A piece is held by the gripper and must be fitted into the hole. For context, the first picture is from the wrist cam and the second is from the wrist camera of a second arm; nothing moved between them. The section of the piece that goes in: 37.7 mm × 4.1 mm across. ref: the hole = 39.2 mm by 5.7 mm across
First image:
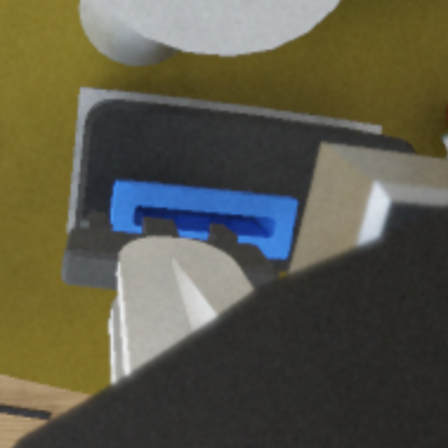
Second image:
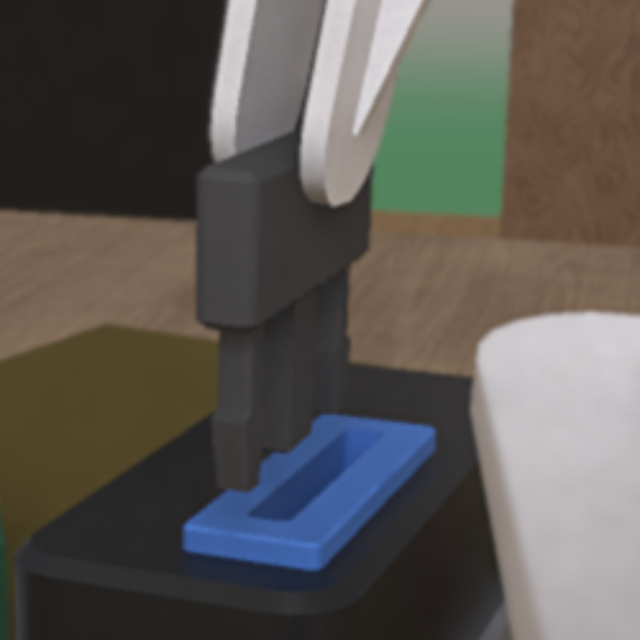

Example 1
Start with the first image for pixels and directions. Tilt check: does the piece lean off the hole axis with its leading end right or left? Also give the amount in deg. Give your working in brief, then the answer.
Leading end at [157, 225]
10 mm back along its center line: [160, 237]
If it were straight, that would be at [162, 236]
The difference has a component of 1.4 px left
At about 4.28 px/mm, that's 1.4 / 4.28 = 0.3 mm
Its tail end leans asin(0.3 / 10) = 2° that way, so its leading end points right
Answer: right, 2°
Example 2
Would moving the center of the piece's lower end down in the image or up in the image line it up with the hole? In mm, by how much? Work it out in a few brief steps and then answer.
Leading end at [157, 225], hole at [206, 222]
Gap along the axis ≈ 7.9 mm
Pushed straight in, it lands at [153, 218]
Its miss has a component of 4.2 px up in the image
Scale that way ≈ 3.68 px/mm
Offset = 4.2 / 3.68 = 1.1 mm
Answer: down, 1.1 mm
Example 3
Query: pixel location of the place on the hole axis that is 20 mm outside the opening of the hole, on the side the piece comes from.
[223, 243]
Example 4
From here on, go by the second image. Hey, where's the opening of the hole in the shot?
[320, 471]
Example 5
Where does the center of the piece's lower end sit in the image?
[284, 443]
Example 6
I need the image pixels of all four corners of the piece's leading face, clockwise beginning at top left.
[214, 487], [315, 401], [345, 405], [248, 493]
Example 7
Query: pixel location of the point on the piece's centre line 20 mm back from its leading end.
[289, 280]
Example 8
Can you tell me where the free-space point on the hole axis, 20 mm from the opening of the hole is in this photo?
[324, 319]
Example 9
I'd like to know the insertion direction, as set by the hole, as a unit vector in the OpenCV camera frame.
[-0.02, 0.96, 0.29]
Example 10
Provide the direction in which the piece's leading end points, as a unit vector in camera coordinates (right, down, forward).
[-0.03, 0.94, 0.33]
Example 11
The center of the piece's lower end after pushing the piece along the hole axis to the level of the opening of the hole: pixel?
[283, 505]
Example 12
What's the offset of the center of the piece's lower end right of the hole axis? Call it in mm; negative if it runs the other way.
-4.5
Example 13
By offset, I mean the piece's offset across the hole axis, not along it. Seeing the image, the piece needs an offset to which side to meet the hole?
The right
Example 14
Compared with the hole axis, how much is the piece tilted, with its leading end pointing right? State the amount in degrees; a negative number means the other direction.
-1
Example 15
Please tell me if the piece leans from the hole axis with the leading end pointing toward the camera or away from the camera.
away
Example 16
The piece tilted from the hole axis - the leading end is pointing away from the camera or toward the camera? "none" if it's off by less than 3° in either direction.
none
